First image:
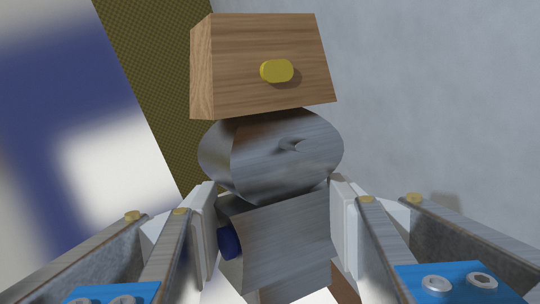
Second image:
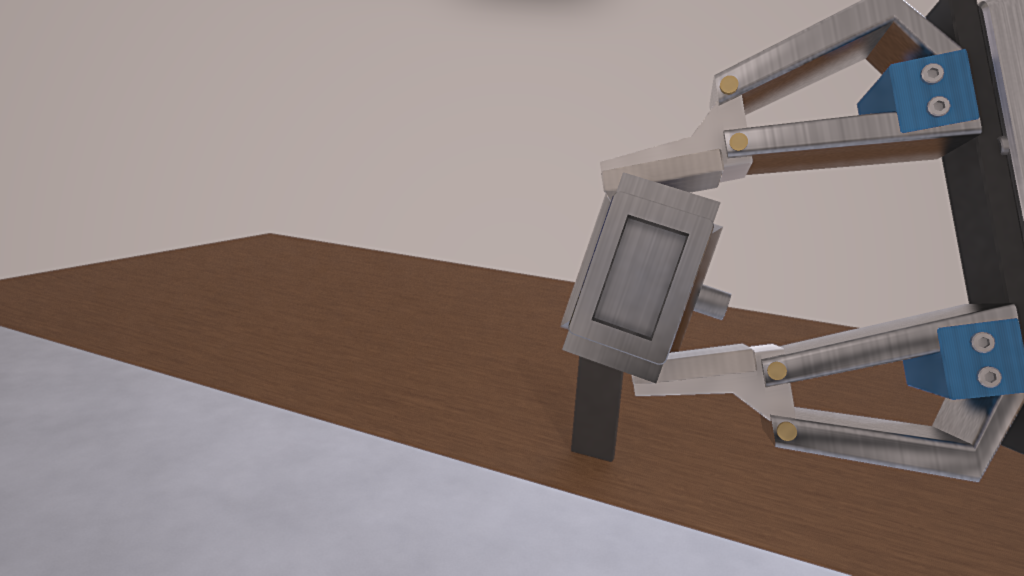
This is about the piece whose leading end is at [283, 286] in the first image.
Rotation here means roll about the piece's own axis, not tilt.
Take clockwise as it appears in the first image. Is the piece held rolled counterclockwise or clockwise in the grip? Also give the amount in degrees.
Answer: Counterclockwise, 27.6°

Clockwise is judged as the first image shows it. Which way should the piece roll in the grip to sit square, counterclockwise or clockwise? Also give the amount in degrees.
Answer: Clockwise, 27.6°

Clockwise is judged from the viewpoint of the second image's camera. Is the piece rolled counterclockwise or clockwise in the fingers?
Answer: Clockwise

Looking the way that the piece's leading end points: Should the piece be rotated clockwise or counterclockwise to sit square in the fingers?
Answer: Clockwise
